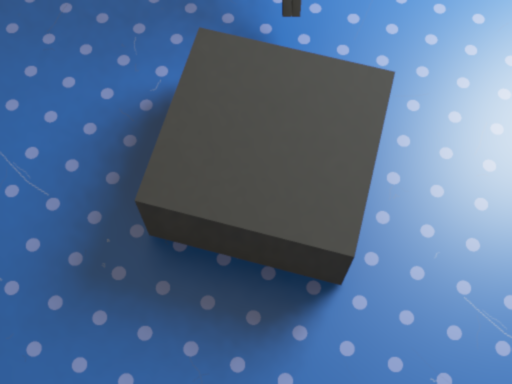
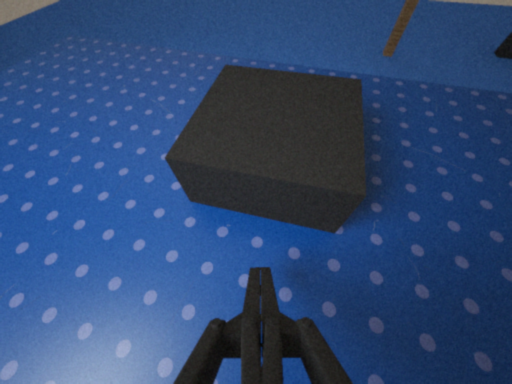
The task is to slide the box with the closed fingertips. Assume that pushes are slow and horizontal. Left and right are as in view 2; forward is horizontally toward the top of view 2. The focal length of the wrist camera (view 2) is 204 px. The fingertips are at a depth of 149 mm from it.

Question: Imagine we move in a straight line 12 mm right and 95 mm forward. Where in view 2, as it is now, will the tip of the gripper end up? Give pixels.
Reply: [271, 172]

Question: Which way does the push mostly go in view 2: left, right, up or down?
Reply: up

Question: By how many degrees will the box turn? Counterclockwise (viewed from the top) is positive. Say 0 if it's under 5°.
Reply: 0

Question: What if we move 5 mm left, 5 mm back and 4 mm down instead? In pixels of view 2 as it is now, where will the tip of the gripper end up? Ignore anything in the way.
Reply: [253, 282]

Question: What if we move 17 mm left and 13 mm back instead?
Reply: [236, 294]

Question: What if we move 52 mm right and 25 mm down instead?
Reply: [322, 280]

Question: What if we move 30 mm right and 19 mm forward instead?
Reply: [298, 248]

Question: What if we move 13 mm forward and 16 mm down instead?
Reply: [260, 261]
